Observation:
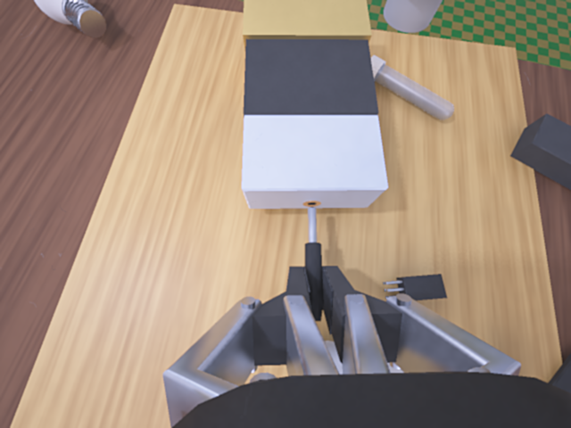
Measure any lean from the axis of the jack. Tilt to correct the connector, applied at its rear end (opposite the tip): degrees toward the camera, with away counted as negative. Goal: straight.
-5°
